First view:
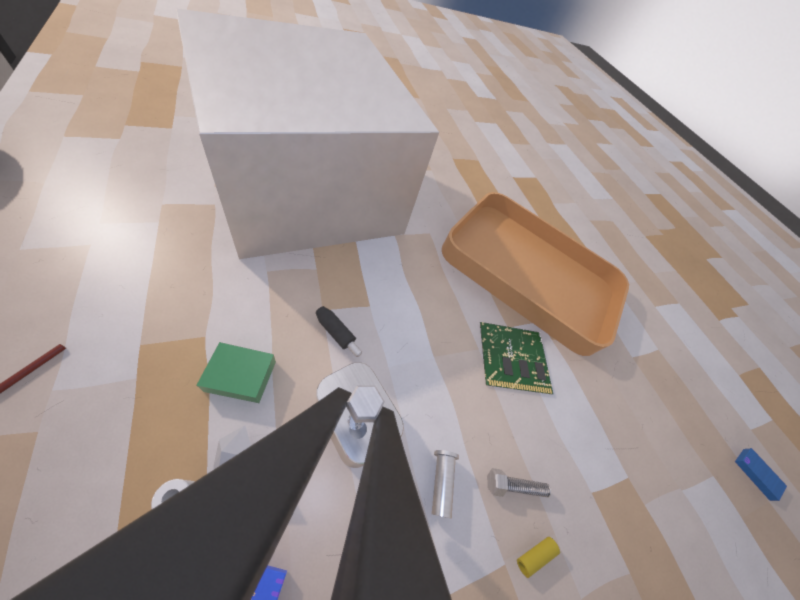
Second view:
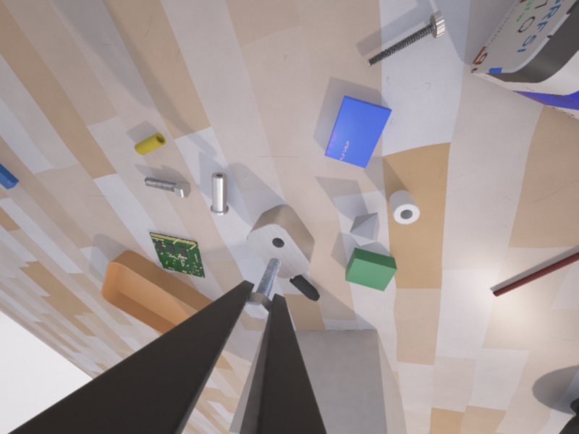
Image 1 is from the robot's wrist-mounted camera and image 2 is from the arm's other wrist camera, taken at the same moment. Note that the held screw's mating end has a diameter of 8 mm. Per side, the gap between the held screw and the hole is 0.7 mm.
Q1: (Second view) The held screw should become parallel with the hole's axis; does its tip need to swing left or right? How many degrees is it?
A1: 0.0°
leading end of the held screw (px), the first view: x=355, y=421
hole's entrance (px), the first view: x=358, y=429
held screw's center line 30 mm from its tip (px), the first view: x=363, y=406
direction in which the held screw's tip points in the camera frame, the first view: [-0.23, 0.53, 0.82]
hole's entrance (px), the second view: x=278, y=242
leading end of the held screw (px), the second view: x=275, y=261
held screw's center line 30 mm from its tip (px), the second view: x=260, y=299
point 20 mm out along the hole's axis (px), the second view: x=269, y=261
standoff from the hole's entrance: 0.019 m
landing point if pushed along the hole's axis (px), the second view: x=282, y=243
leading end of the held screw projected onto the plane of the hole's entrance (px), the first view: x=351, y=428
